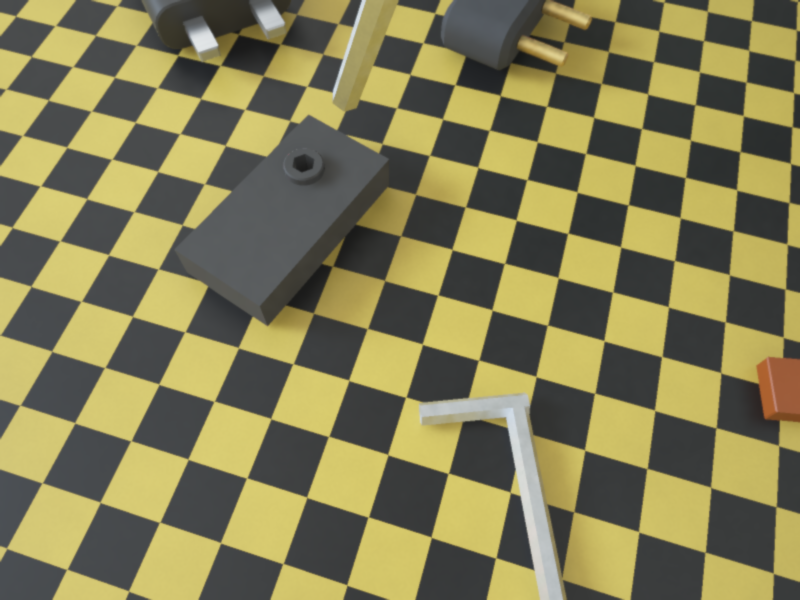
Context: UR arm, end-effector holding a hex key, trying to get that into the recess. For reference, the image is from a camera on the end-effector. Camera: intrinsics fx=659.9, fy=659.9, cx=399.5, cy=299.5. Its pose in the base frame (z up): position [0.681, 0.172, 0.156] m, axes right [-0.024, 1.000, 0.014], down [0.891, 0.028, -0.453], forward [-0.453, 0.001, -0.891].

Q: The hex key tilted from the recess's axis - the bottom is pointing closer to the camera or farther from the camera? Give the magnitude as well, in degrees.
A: farther, 13°
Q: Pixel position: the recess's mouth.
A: [303, 163]
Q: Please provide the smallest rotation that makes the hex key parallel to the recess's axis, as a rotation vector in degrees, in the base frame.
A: [15, -10, 0]
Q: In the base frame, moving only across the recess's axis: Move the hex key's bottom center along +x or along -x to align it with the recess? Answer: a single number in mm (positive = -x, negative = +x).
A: 18.2
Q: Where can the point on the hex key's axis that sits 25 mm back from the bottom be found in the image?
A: [374, 15]
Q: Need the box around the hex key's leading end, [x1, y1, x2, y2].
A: [332, 88, 356, 112]
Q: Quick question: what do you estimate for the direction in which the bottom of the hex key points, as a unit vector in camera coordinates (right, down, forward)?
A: [-0.27, 0.28, 0.92]
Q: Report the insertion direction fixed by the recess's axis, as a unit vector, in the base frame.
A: [0.00, 0.00, -1.00]
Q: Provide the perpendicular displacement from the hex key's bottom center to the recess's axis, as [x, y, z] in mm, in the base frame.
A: [-18.2, -14.8, 0.0]
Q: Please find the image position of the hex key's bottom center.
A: [344, 100]
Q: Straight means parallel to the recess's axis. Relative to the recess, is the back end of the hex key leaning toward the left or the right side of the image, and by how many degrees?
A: Toward the right side, 13 degrees
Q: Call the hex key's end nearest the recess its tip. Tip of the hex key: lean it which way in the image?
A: Right
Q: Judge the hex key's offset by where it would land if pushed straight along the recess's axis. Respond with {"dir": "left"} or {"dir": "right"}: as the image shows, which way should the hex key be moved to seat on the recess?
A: {"dir": "left"}
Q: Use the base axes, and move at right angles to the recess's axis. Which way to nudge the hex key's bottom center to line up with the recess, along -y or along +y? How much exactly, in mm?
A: -y, 14.8 mm
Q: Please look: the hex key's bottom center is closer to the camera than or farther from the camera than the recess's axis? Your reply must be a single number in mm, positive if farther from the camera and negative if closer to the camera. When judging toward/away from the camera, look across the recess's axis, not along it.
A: -20.6
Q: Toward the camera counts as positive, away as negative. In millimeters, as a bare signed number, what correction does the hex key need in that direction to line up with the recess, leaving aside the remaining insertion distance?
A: -20.6
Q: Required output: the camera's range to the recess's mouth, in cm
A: 18.2 cm
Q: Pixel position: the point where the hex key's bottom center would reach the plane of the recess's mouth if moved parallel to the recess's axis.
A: [354, 221]
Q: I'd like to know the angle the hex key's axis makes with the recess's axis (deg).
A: 18°
